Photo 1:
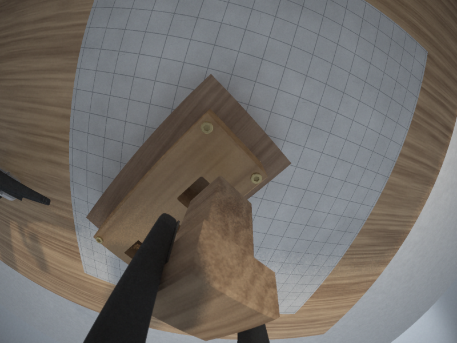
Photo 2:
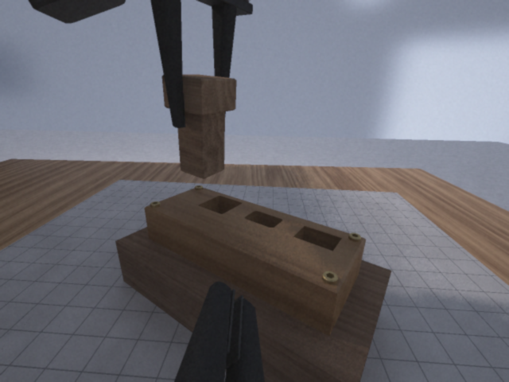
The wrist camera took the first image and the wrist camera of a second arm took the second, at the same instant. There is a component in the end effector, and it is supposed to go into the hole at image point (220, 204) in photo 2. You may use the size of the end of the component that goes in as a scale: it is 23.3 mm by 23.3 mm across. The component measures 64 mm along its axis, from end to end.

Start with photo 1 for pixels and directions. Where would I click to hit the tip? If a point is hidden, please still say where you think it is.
(220, 202)
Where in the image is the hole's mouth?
(201, 199)
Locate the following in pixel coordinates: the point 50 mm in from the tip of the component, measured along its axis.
(206, 281)
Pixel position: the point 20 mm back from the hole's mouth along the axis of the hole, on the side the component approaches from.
(198, 217)
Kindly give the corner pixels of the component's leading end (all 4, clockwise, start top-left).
(192, 201), (220, 176), (249, 203), (221, 224)
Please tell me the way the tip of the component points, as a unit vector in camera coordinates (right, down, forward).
[0.07, -0.38, 0.92]
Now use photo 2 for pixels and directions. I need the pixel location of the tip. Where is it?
(202, 170)
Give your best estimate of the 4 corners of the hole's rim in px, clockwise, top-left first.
(197, 205), (219, 195), (243, 202), (222, 214)
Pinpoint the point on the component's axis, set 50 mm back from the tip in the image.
(200, 99)
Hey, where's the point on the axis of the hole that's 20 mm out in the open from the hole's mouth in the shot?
(219, 178)
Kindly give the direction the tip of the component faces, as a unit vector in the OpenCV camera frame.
[-0.07, 0.89, 0.45]
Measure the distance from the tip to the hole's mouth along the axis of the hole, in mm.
22.4 mm
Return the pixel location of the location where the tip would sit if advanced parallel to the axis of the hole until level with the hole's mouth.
(204, 198)
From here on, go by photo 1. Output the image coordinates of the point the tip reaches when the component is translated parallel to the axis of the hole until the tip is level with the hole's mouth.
(221, 183)
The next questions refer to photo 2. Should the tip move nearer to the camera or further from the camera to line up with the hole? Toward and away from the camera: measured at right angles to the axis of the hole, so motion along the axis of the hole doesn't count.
Nearer
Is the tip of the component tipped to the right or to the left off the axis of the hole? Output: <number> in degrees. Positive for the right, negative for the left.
-2
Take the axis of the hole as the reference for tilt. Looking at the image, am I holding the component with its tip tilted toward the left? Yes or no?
Yes
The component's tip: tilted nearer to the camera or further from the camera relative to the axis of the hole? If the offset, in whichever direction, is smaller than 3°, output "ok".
Further
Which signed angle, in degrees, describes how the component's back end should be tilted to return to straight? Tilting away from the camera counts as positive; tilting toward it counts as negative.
+5°
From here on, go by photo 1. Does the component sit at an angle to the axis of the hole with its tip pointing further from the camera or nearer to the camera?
Nearer
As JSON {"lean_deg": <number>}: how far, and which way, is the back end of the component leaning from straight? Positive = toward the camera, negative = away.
{"lean_deg": -2}
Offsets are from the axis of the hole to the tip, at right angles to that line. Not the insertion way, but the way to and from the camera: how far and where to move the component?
12.8 mm farther from the camera
